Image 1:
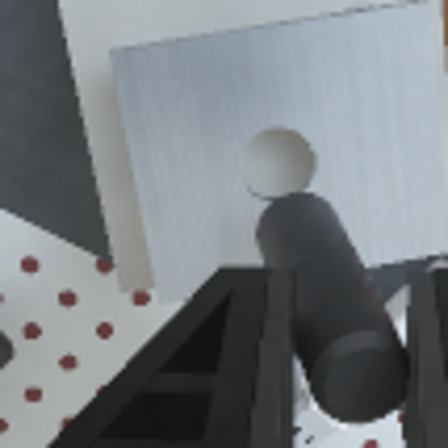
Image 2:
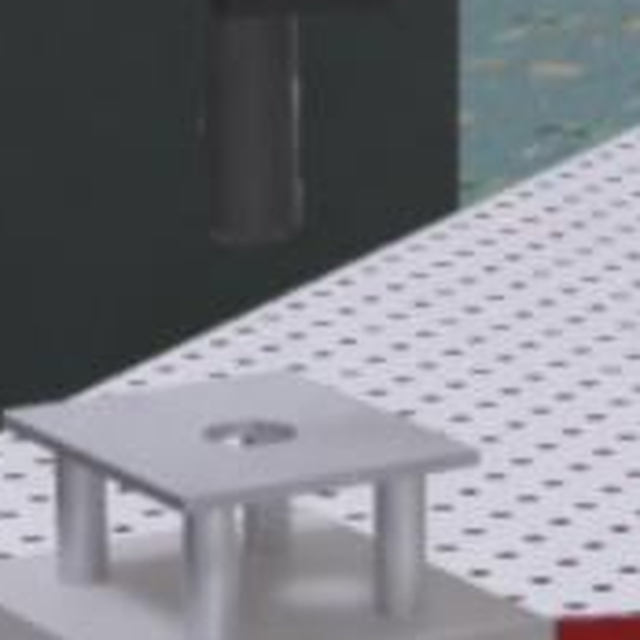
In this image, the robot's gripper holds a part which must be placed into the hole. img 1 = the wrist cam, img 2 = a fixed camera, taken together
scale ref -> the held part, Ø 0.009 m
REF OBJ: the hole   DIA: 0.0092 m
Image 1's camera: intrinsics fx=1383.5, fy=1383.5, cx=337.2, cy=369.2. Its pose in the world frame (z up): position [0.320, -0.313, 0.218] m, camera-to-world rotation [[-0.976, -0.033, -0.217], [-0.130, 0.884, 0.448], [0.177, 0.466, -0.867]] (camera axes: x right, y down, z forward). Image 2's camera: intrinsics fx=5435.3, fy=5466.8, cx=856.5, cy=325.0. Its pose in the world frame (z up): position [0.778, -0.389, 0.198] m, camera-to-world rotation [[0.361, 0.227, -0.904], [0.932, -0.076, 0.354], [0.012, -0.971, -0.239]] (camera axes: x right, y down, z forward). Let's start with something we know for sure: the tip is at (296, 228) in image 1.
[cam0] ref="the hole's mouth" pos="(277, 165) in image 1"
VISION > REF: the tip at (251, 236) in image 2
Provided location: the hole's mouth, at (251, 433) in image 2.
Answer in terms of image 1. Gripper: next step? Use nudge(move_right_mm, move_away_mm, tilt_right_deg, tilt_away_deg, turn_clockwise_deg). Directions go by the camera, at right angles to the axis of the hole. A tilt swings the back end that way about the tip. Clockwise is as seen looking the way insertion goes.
nudge(0.7, 0.1, -1, 0, 0)

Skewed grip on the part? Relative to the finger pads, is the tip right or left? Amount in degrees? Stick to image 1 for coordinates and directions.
left, 11°
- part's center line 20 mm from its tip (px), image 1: (331, 309)
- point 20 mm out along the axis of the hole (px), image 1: (304, 229)
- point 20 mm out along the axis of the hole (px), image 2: (247, 226)
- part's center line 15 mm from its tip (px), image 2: (248, 78)
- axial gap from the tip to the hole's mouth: 19 mm
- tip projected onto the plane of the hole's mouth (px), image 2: (254, 434)
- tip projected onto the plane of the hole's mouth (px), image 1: (272, 166)
